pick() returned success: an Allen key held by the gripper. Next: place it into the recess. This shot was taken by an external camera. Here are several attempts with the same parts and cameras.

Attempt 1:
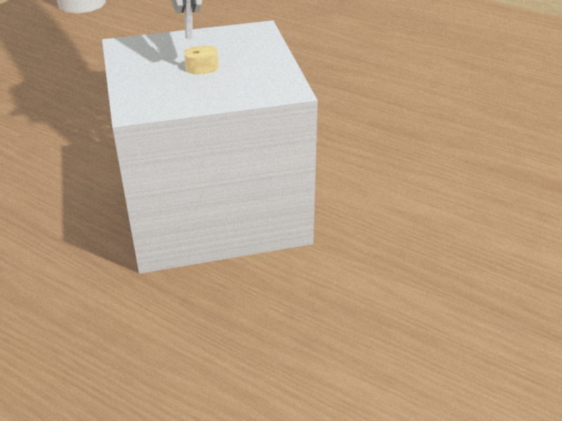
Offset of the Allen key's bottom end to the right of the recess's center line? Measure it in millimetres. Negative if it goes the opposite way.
-3.7
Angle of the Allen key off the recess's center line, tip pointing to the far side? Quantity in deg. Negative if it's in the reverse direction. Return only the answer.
-1
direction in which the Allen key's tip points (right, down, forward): [-0.06, 0.79, 0.62]

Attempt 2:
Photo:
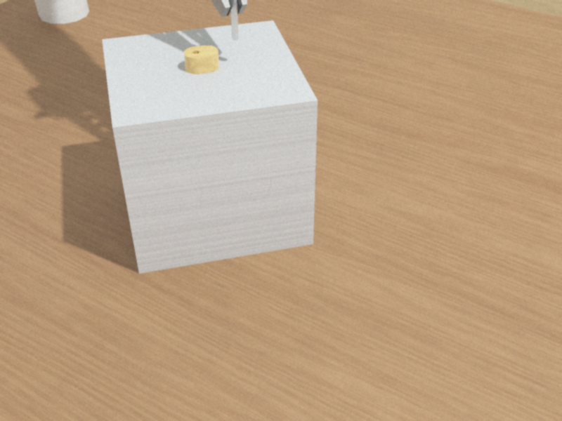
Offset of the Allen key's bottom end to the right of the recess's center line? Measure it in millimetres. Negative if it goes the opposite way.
26.5
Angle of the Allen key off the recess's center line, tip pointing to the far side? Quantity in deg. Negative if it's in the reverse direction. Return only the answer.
0
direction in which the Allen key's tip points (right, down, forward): [0.01, 0.77, 0.63]

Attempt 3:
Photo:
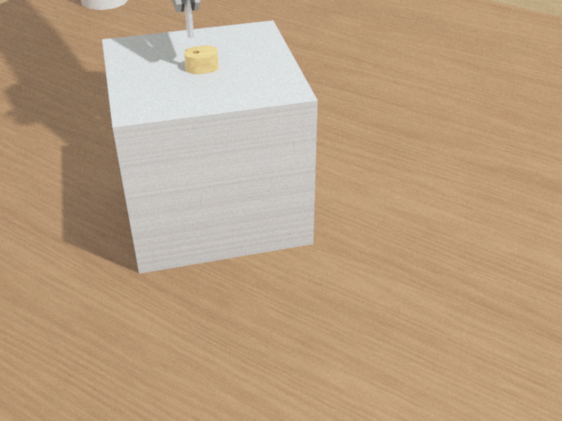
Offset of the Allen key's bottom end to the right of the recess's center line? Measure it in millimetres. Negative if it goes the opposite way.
-2.5
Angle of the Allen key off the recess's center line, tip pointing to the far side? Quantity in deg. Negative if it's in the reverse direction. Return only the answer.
0
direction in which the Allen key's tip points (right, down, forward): [0.01, 0.77, 0.63]
